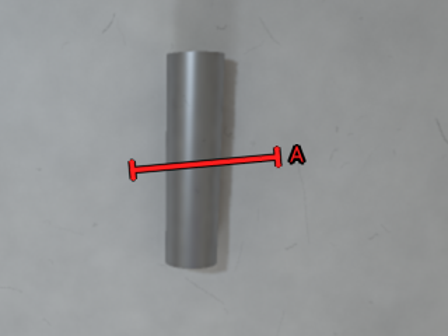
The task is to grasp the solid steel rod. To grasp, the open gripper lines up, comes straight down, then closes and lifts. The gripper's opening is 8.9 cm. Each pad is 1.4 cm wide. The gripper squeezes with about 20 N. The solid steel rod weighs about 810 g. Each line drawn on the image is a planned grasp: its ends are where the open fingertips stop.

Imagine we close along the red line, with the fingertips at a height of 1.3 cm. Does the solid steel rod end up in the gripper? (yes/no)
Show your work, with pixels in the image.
Open fingertips: (132, 170) and (277, 156)
Way in: clear.
The fingers overlap it by 2.0 cm from their tips.
Width at the pads: 3.3 cm
Once gripped, the pads press on it head-on.
Weight: about 810 g
Center of mass: (193, 164), 0.0 cm horizontally from the middle of where it's gripped
The pads can hold that.
Answer: yes
